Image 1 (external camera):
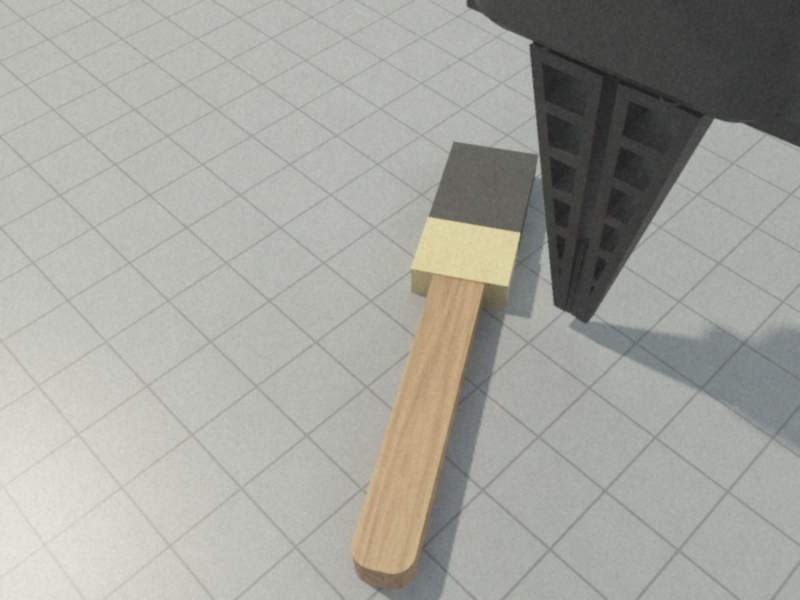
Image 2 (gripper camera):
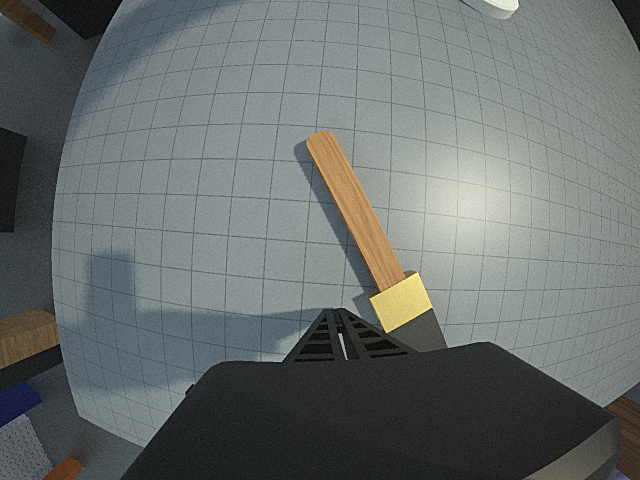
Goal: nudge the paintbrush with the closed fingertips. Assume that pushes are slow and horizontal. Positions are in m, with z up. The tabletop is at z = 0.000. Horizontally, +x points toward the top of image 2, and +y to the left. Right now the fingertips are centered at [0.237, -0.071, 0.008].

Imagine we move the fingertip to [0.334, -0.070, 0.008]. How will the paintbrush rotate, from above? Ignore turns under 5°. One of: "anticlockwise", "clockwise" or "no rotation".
clockwise
